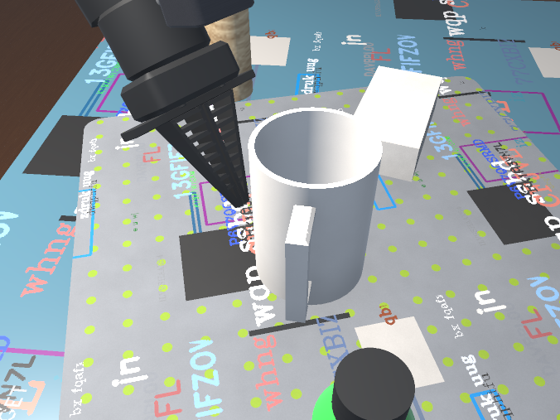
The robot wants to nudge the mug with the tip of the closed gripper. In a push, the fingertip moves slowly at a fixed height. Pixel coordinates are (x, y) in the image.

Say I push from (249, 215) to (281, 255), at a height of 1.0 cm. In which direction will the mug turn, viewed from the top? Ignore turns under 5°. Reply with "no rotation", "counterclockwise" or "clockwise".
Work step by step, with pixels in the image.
In the image, it goes mostly down.
The center of mass is at (310, 223). Projected to the push's height, it's at (308, 258).
The push's line passes left of the center of mass.
Pushing down, left of the center of mass, turns it counterclockwise.
Answer: counterclockwise
